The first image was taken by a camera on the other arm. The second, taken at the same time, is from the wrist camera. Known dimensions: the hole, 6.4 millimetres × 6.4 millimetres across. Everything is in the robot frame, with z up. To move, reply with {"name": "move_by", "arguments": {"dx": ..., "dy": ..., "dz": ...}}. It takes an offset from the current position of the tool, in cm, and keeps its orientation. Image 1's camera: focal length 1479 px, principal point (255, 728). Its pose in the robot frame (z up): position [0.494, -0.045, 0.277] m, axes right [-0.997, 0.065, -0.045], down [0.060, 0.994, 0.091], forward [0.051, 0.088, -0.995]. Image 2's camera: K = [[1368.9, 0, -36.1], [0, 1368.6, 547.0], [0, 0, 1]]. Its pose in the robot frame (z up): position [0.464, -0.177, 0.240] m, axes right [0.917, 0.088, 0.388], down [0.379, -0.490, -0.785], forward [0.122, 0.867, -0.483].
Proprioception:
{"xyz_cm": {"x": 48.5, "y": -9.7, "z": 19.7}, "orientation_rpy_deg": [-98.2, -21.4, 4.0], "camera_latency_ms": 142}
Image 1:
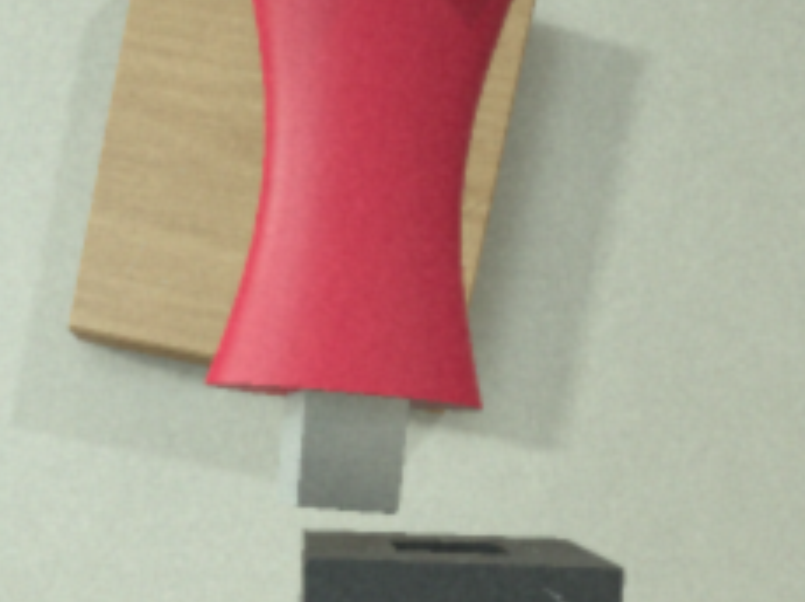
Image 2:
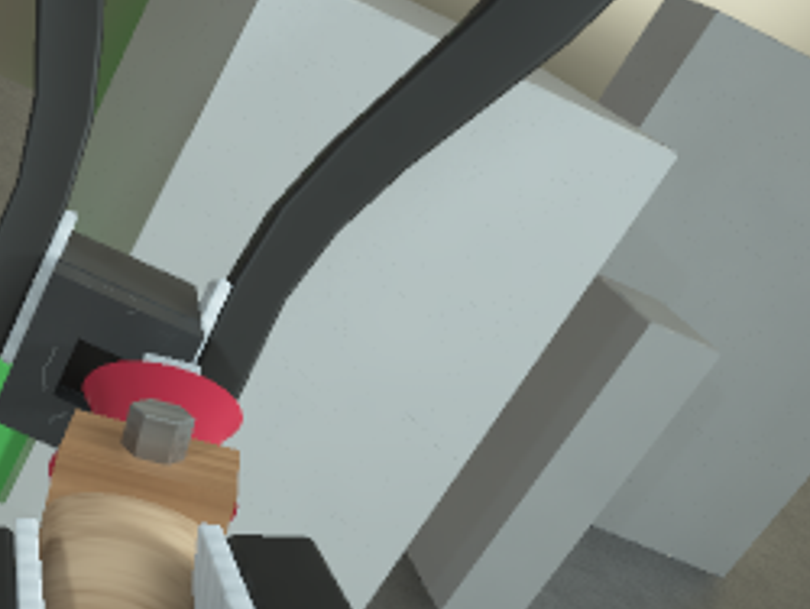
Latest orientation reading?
[-98.2, -21.4, 4.0]
